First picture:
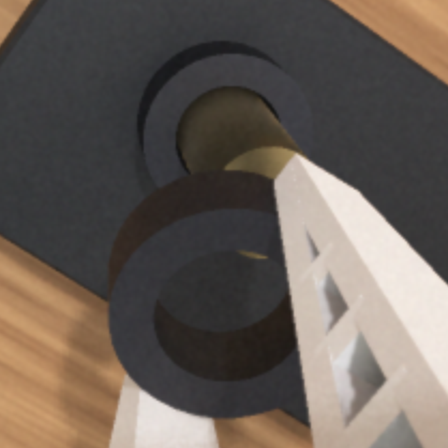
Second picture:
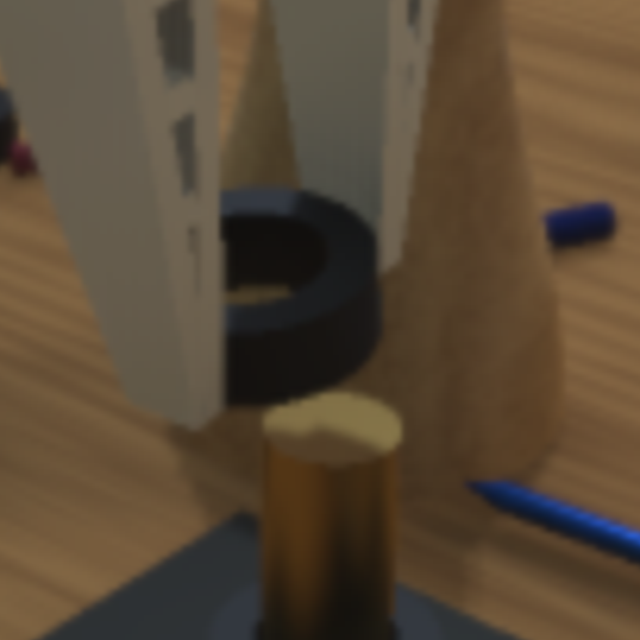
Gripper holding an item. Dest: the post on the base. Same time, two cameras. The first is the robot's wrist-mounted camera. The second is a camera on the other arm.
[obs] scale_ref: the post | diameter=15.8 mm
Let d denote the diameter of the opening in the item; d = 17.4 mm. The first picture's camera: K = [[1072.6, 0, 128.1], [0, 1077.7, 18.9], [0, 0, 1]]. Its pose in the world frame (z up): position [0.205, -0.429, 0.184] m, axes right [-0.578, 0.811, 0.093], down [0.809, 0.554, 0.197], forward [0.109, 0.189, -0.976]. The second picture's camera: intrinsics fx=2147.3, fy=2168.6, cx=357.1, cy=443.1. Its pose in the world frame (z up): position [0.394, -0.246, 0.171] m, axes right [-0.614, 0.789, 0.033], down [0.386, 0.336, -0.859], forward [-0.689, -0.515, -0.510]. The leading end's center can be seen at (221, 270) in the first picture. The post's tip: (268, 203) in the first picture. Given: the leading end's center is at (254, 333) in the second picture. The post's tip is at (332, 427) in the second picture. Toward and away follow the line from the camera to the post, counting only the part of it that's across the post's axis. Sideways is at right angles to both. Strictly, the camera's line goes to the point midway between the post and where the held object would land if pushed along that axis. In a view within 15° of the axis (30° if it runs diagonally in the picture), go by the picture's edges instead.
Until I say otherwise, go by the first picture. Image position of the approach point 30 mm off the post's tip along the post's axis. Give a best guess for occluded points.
(329, 306)
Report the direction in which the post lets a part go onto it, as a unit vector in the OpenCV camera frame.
[-0.09, -0.20, 0.98]
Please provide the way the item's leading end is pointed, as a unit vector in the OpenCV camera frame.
[-0.01, -0.32, 0.95]
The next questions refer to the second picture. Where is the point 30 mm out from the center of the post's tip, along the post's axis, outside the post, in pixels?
(340, 177)
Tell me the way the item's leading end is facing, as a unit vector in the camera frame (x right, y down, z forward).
[0.05, 0.79, 0.61]
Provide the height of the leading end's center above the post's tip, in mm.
13.1 mm
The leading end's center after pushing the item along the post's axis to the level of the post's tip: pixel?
(253, 439)
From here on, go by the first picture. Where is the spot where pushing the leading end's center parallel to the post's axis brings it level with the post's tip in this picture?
(204, 229)
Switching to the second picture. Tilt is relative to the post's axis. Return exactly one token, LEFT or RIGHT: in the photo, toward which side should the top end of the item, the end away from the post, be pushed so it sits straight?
RIGHT
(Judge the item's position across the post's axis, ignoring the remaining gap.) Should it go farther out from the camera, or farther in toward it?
Farther out from the camera, 2.8 mm.
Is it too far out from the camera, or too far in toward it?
Too far in toward the camera, 2.8 mm.
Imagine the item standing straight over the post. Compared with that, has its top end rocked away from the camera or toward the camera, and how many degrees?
Toward the camera, 7 degrees.
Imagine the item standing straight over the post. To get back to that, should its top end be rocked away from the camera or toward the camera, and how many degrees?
Away from the camera, 7 degrees.
